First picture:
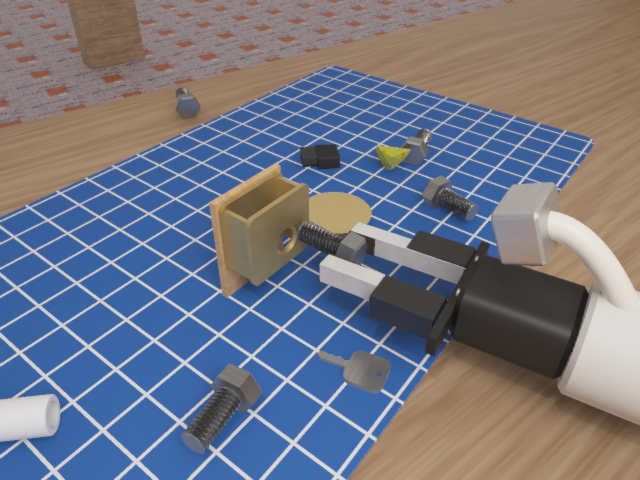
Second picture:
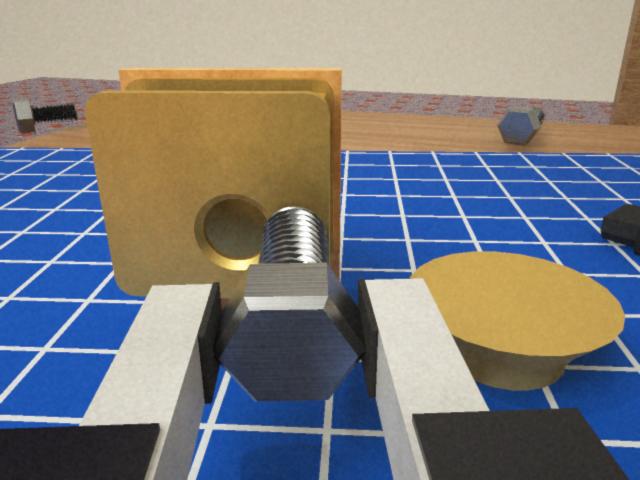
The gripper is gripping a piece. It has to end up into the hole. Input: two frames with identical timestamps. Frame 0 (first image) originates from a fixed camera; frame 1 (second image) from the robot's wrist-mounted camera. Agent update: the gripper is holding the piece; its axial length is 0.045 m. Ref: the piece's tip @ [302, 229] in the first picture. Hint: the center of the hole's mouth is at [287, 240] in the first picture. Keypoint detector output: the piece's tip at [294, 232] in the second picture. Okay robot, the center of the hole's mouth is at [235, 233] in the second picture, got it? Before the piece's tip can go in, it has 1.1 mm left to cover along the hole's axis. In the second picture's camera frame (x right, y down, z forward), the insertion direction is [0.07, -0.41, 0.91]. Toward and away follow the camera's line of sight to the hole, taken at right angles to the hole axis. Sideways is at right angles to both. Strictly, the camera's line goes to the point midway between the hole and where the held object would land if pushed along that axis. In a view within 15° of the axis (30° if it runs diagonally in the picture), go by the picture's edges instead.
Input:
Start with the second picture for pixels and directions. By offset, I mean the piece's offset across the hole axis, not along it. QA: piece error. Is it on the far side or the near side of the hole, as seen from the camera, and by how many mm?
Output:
Near side, 6.9 mm

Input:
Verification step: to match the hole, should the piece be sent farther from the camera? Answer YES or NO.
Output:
YES

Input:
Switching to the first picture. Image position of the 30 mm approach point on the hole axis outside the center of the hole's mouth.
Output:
[322, 258]

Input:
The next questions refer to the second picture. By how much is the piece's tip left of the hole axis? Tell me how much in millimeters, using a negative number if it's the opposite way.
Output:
-14.0

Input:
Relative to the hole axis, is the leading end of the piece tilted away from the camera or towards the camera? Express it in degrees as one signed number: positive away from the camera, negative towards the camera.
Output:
-4

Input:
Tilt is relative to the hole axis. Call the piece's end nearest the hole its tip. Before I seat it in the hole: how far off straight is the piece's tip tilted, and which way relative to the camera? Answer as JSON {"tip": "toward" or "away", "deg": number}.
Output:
{"tip": "toward", "deg": 4}

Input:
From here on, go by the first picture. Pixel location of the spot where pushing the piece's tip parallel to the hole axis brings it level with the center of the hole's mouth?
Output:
[301, 228]

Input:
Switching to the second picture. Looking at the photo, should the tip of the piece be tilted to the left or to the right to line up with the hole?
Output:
To the right.

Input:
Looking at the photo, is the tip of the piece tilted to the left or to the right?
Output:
To the left.

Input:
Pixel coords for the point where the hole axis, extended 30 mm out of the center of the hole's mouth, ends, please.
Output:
[204, 290]

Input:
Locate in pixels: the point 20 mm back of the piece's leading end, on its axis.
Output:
[292, 277]

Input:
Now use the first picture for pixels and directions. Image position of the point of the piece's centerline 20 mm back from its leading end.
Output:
[326, 241]

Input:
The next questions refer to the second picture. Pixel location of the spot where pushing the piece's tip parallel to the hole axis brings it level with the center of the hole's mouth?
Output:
[295, 230]
